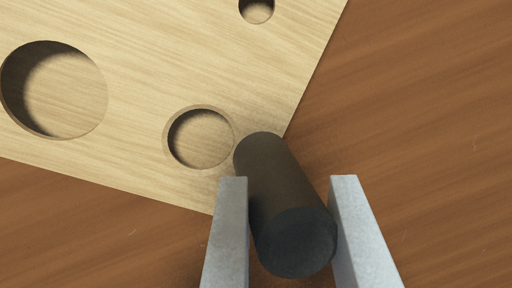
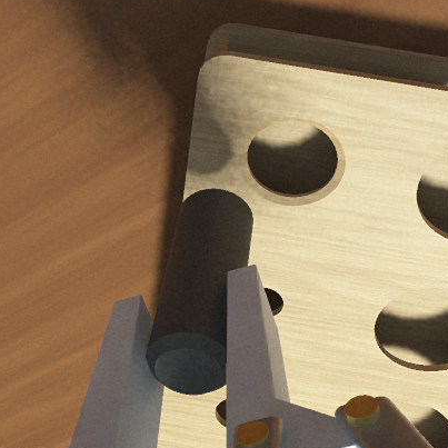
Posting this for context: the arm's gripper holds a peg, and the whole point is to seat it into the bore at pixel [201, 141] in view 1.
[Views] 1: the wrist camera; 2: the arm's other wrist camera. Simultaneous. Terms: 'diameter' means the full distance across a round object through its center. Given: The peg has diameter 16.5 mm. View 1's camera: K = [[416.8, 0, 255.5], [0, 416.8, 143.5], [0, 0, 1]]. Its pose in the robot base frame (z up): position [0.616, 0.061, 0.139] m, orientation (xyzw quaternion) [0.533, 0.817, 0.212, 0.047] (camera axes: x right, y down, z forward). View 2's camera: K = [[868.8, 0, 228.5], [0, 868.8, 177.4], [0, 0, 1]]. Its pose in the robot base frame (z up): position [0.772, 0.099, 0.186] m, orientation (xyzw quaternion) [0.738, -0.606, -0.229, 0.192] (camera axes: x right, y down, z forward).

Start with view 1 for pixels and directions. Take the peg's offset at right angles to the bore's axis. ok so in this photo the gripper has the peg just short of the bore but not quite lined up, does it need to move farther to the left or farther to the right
farther to the left
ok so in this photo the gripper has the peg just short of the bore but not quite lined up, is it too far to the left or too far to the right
too far to the right
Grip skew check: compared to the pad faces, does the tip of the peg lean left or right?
Left
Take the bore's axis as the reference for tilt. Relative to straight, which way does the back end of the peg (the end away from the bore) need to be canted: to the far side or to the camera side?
Far side
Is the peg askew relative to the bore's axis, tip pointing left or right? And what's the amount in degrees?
Left, 1 degree
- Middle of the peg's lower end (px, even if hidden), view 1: (260, 155)
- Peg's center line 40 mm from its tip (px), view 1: (293, 232)
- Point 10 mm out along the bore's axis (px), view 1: (202, 154)
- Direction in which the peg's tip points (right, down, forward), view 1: [-0.16, -0.36, 0.92]
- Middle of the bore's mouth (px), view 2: (291, 162)
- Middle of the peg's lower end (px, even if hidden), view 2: (217, 212)
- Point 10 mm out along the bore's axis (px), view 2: (289, 187)
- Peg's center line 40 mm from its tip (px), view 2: (193, 347)
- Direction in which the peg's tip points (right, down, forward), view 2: [0.10, -0.59, 0.80]
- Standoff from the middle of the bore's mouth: 14.3 mm
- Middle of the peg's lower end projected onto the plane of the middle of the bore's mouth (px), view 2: (224, 176)
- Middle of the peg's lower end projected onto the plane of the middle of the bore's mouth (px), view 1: (253, 137)
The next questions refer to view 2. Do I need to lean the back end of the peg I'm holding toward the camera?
Yes.
